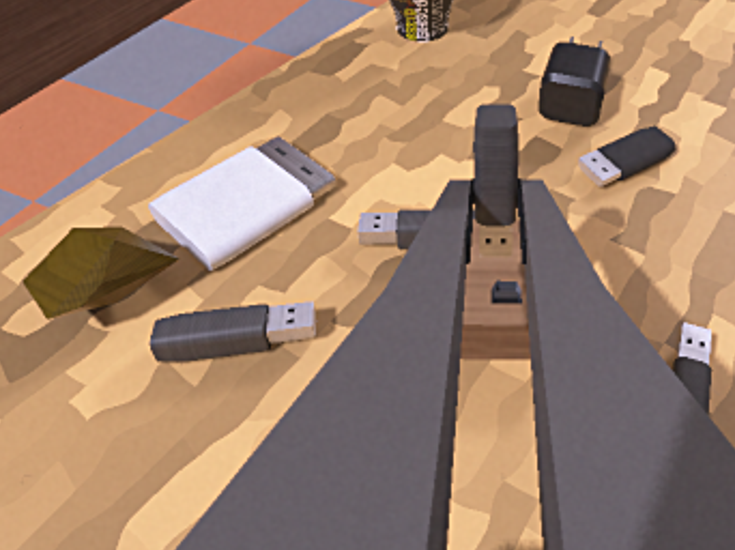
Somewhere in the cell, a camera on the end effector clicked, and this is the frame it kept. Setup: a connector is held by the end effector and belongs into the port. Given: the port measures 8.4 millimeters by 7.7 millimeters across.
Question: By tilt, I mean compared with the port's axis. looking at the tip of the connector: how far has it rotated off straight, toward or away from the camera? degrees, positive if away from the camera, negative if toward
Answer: -5°
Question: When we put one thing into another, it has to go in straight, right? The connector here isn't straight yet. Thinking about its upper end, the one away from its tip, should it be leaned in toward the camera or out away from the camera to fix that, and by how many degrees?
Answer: In toward the camera, 5 degrees.
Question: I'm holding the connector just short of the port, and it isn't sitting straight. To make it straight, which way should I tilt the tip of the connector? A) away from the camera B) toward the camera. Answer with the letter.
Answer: A
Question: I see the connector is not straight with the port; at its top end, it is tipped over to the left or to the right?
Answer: It is tipped to the left.
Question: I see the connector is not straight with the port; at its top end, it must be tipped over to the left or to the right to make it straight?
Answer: It must be tipped to the right.
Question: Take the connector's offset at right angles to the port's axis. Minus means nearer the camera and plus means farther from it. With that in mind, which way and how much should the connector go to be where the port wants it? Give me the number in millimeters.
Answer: +2.6 mm
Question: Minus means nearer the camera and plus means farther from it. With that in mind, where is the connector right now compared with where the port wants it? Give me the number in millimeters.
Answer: -2.6 mm
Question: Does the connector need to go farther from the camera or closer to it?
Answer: Farther from the camera, by 2.6 mm.
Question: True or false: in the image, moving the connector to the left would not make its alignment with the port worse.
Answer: False
